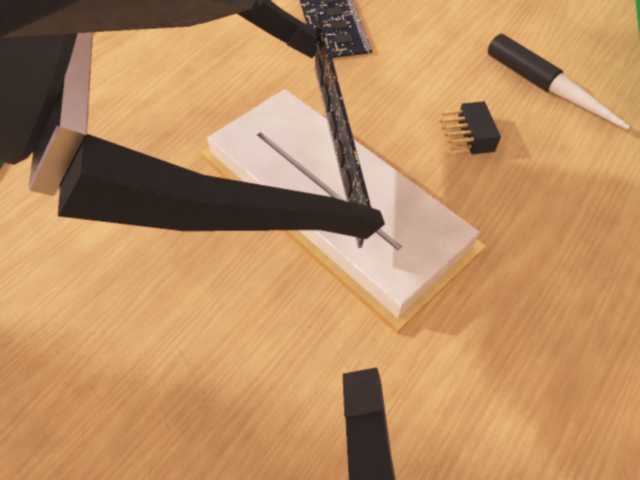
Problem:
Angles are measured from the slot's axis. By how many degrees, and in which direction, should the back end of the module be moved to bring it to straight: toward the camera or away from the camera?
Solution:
10°, away from the camera

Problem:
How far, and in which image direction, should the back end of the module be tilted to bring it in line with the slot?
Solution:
2° to the left

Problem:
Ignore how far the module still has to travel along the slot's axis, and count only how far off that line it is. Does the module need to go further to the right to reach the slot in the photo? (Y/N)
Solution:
N

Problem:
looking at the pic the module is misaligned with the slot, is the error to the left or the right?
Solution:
to the right

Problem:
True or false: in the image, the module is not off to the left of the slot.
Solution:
True

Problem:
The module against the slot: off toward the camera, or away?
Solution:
away

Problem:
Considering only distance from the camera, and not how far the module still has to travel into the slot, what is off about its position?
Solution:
It is too far from the camera

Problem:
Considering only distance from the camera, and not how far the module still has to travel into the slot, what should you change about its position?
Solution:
Move it closer to the camera

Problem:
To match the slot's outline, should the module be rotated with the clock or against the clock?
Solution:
against
